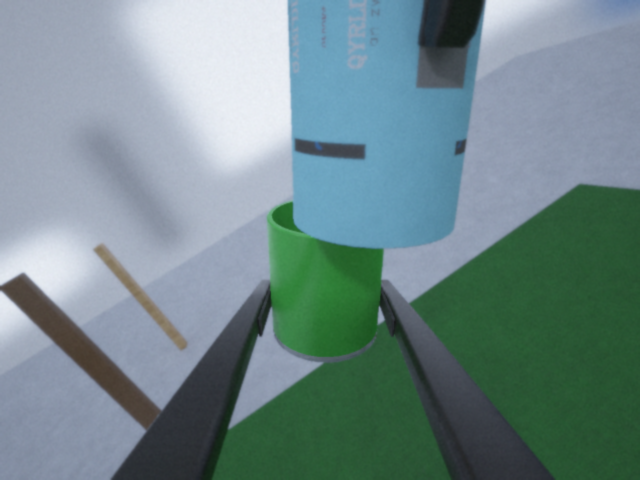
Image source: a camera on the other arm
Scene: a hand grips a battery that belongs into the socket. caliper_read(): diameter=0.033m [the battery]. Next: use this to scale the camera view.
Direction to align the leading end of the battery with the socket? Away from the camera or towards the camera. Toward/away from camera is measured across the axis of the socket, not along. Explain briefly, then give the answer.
Leading end at (371, 219), socket at (326, 213)
Gap along the axis ≈ 11.0 mm
Pushed straight in, it lands at (368, 265)
Its miss has a component of 49.0 px towards the camera
Scale that way ≈ 1.45 px/mm
Offset = 49.0 / 1.45 = 33.8 mm
Answer: Away
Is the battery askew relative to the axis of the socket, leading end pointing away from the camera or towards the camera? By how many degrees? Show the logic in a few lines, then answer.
If it were straight, the battery would be seen about 70° from end-on
It's seen about 72° from end-on
Its rear end leans 72 - 70 = 2° away from the camera, so its leading end points towards the camera
Answer: Towards, 2°
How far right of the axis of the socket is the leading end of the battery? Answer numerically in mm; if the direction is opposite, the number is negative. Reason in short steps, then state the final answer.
Leading end at (371, 219), socket at (326, 213)
Gap along the axis ≈ 11.0 mm
Pushed straight in, it lands at (368, 265)
Its miss has a component of 42.8 px right
Scale that way ≈ 3.74 px/mm
Offset = 42.8 / 3.74 = 11.4 mm
Answer: 11.4
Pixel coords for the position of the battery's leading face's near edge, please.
(377, 250)
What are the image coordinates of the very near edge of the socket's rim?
(322, 235)
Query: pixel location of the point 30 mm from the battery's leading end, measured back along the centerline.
(380, 61)
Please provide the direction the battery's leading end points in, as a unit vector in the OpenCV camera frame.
[0.00, 0.93, 0.37]
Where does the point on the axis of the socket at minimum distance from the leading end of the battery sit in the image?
(327, 179)
